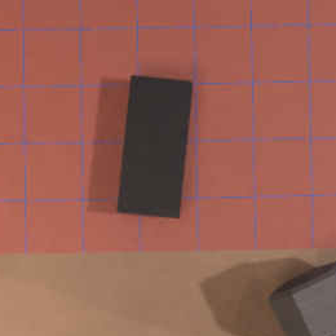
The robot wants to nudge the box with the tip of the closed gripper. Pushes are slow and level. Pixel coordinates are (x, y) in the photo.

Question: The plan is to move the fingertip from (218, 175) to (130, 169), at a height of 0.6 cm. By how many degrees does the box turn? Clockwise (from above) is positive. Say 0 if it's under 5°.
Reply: 48
